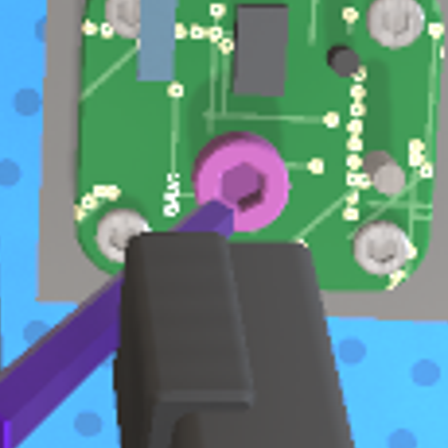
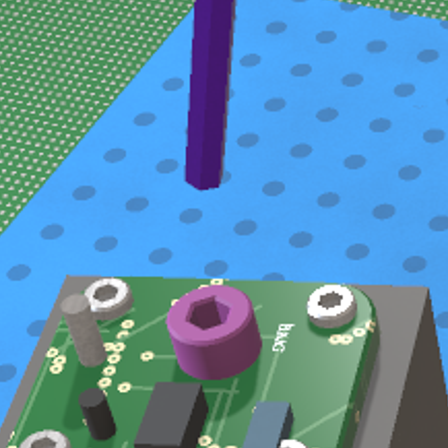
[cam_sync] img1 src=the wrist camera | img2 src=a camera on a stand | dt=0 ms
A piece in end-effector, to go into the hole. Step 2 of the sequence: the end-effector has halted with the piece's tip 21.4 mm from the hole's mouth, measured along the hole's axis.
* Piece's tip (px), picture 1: [214, 219]
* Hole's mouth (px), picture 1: [241, 186]
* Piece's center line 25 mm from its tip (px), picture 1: [153, 275]
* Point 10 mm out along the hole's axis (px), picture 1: [248, 205]
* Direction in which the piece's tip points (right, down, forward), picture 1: [0.35, -0.12, 0.93]
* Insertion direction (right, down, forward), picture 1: [0.11, -0.13, 0.99]
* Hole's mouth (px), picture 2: [209, 312]
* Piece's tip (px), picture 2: [203, 179]
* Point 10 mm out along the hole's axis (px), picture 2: [191, 250]
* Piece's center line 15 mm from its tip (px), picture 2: [210, 75]
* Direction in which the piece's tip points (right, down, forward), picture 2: [-0.21, 0.67, 0.71]
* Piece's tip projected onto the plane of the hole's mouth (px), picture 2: [241, 317]
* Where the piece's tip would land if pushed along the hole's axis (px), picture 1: [204, 178]
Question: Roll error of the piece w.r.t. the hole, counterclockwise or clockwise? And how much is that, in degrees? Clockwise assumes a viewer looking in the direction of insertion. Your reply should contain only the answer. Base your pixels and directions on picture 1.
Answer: 2.2° counterclockwise
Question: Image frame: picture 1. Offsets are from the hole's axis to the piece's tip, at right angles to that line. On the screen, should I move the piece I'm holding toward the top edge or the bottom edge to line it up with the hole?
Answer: bottom
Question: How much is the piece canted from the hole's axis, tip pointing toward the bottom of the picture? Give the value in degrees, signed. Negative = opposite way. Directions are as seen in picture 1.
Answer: 0.4
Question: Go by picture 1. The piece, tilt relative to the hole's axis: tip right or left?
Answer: Right
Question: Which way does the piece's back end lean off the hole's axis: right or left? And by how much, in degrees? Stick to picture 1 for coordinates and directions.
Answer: 14.7° left
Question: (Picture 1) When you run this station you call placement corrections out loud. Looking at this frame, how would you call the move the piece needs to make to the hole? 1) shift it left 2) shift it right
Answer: 2
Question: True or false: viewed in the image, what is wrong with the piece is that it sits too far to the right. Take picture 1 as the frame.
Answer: False
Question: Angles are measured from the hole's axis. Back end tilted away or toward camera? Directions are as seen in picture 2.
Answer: toward
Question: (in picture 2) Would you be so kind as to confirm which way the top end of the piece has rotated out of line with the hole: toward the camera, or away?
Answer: Toward
